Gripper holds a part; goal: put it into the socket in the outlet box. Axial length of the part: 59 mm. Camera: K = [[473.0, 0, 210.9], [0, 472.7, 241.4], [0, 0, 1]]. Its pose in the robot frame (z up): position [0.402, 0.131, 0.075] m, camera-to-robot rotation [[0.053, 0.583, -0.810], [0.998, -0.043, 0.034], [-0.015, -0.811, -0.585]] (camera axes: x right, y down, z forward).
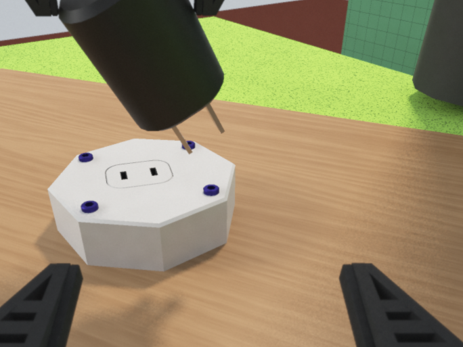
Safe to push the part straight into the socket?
Not yet. Swing the part's top 24.5 deg right and 17.6 deg away from the camera, pivoting on its tip. Turn it 4.7 deg clockwise, as seen from its top. Shift the part 25 mm left and 33 mm away from the camera. Then slide it straight in.
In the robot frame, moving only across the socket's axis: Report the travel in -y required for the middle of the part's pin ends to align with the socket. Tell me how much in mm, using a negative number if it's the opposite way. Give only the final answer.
27
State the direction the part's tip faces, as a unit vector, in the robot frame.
[-0.30, 0.40, -0.87]
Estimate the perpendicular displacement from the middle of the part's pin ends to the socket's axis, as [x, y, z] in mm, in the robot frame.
[-31.3, -27.2, 0.0]
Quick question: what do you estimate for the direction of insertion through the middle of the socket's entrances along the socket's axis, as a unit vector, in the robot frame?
[0.00, 0.00, -1.00]
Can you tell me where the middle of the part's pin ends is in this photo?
(204, 138)
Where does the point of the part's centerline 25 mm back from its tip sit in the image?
(169, 81)
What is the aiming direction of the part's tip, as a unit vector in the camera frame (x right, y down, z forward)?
[0.40, 0.51, 0.76]
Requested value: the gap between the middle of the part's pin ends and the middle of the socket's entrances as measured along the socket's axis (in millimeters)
28
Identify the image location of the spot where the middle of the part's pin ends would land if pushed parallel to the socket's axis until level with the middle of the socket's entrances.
(205, 209)
